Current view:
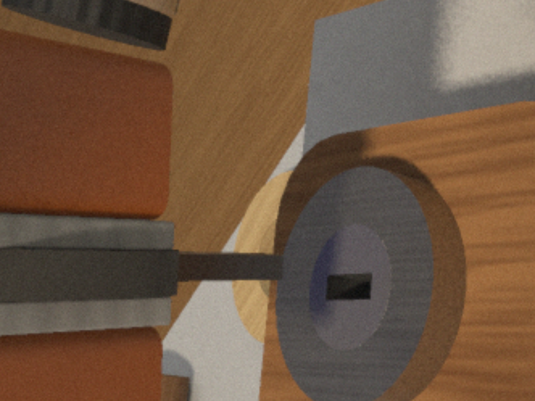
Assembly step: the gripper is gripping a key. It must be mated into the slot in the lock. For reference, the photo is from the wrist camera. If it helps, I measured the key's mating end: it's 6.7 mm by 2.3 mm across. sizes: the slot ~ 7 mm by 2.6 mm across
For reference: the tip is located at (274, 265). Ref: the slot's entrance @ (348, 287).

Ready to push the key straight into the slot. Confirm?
Not yet. Swing the key's back end 6° toward the top of the picture and 15° away from the viewer, pivoting on its tip. Twist it 4° anticlockwise, as seen from its back end. Move the key 0.9 mm toward the bottom of the picture and 2.4 mm toward the viewer. Then slide it straight in.
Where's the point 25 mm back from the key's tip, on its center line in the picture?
(60, 265)
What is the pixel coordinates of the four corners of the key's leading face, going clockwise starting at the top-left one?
(267, 253), (283, 254), (282, 278), (266, 276)
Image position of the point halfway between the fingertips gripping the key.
(77, 265)
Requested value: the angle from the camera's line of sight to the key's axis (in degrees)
40°
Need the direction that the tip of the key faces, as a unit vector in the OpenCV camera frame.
[0.48, 0.00, 0.88]
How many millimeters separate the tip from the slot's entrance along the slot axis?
7.5 mm
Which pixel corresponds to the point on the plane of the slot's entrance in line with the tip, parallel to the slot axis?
(335, 275)
